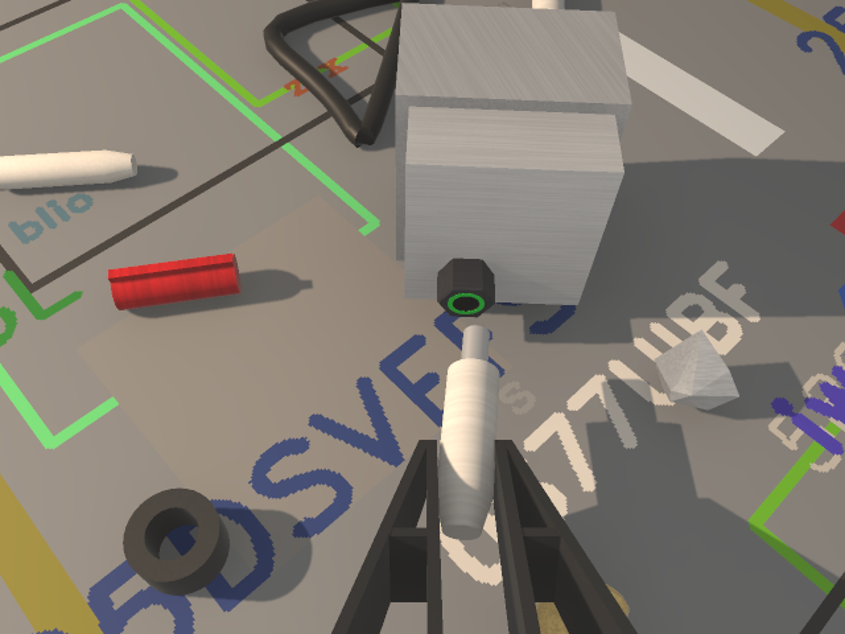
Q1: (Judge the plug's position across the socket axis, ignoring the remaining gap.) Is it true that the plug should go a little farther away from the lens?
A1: Yes

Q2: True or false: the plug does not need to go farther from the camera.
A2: False

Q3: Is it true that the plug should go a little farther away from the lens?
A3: Yes

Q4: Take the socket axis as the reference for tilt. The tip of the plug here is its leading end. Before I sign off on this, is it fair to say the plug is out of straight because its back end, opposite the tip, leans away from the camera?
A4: No

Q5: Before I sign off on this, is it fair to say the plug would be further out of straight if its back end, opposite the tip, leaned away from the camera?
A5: No

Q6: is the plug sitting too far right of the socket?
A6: yes

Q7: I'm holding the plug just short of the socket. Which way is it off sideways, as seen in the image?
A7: Right.

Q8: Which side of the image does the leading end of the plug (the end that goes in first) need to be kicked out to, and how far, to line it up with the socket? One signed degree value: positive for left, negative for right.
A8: 4°

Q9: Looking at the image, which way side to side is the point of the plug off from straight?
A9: Right

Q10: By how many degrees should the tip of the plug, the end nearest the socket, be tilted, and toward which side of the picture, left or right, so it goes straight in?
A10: 4° to the left
